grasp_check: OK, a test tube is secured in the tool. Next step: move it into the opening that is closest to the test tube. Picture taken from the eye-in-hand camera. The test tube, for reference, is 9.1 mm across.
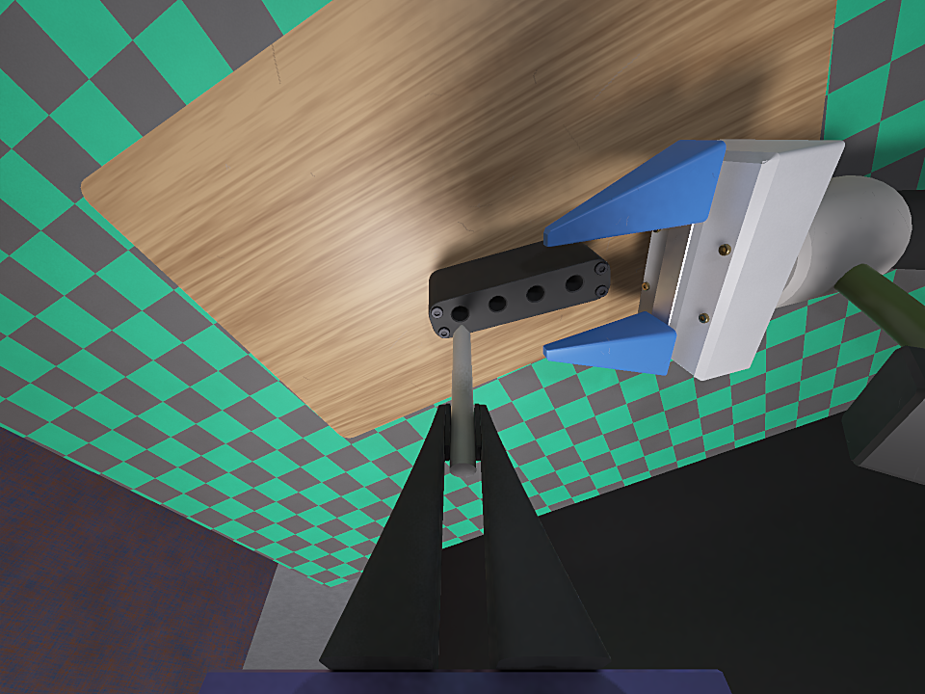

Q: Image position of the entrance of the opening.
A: [460, 314]
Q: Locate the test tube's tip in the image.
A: [461, 326]
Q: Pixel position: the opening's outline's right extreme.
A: [468, 312]
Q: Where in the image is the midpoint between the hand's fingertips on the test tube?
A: [462, 410]
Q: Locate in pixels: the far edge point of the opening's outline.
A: [461, 321]
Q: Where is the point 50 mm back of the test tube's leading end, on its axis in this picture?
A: [462, 396]
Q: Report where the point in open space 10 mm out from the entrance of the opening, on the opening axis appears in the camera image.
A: [461, 323]
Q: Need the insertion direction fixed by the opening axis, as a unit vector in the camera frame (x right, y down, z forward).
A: [-0.07, -0.55, 0.83]
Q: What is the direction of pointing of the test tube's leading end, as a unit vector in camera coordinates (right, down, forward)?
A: [0.00, -0.61, 0.79]
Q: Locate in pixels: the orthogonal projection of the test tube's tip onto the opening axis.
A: [461, 324]
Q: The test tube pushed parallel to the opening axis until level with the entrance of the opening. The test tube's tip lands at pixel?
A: [460, 316]
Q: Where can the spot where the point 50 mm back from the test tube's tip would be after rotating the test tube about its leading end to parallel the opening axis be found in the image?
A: [471, 390]
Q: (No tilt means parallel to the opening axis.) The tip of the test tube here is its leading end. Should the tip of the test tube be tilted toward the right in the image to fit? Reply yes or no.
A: no
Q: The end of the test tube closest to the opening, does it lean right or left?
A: It leans right.
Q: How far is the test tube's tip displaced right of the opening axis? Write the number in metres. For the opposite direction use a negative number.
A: 0.000
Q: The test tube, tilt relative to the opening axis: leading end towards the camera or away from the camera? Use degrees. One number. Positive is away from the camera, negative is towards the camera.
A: -4
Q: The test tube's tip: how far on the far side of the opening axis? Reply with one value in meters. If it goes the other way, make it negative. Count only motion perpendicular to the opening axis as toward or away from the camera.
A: +0.001
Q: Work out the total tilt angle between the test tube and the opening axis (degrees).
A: 6 deg
